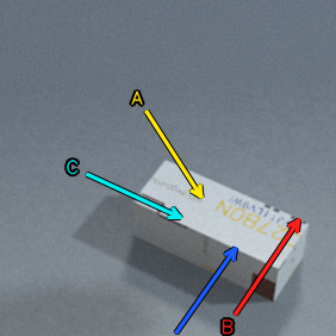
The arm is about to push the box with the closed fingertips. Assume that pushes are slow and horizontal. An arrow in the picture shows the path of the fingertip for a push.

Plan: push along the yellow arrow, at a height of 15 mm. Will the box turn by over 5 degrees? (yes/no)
yes
